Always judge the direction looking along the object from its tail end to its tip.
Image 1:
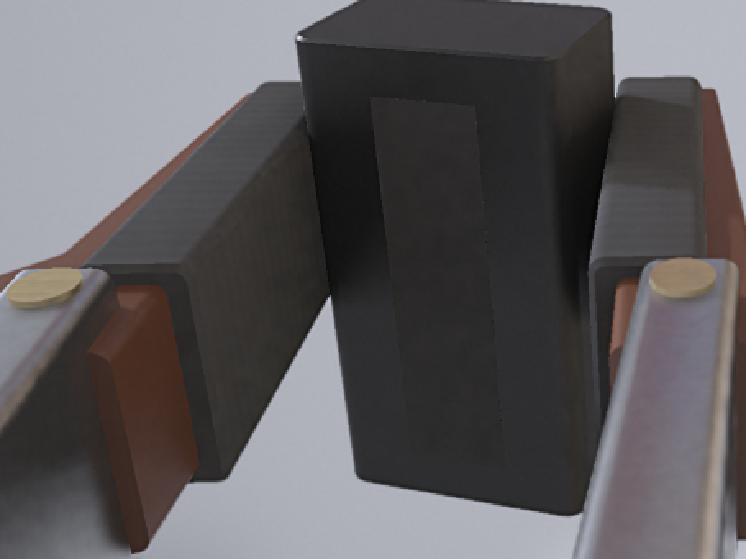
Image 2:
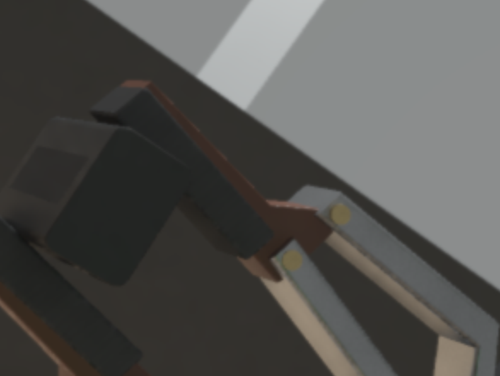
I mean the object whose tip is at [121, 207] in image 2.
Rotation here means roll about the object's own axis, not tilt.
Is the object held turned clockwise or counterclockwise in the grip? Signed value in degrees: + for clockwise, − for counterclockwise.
15
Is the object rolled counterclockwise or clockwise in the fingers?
Clockwise
